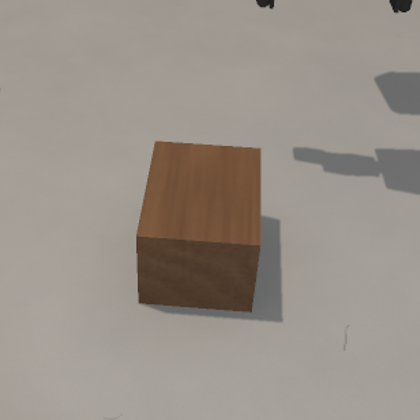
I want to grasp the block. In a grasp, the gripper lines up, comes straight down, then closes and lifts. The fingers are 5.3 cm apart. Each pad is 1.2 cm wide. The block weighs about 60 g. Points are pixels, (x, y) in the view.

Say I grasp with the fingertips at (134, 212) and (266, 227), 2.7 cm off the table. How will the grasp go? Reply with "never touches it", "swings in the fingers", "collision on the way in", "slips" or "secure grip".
secure grip
